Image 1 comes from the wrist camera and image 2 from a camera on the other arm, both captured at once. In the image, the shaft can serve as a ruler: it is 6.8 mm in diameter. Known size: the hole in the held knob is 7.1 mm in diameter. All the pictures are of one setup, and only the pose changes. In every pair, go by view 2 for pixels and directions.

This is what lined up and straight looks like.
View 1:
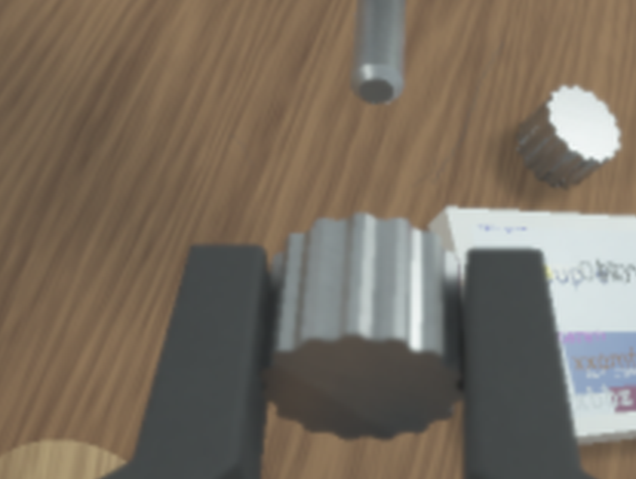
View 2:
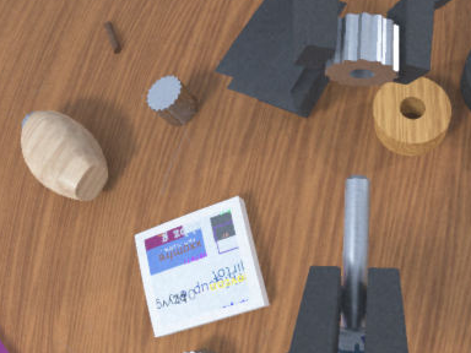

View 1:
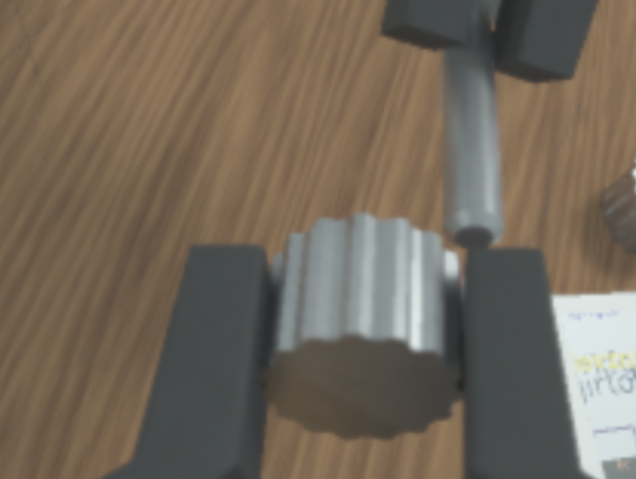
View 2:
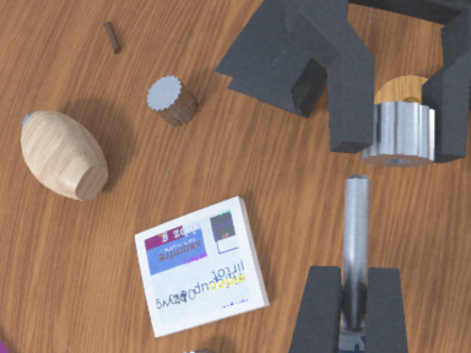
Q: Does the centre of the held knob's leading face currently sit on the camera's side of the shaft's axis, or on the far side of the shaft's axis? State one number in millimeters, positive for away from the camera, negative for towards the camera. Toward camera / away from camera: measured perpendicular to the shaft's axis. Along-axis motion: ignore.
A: 5
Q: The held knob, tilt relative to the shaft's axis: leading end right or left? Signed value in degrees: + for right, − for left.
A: 0

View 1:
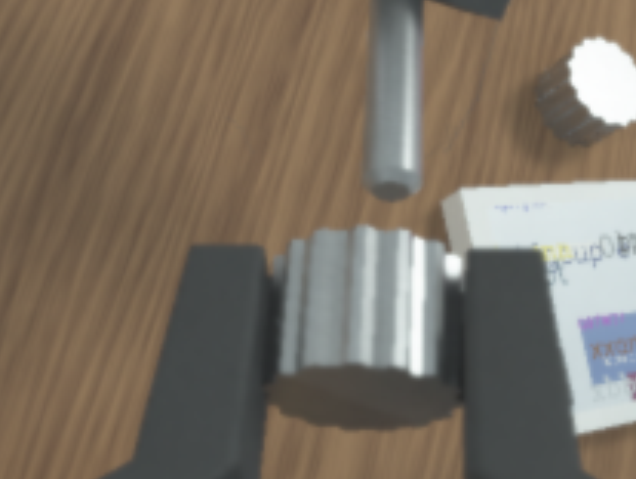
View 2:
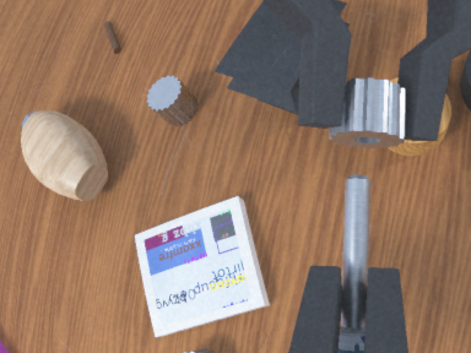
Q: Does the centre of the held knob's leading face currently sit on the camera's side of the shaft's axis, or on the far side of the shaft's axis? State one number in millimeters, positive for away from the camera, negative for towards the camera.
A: 1
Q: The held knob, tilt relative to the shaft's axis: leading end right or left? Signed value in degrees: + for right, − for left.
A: 0
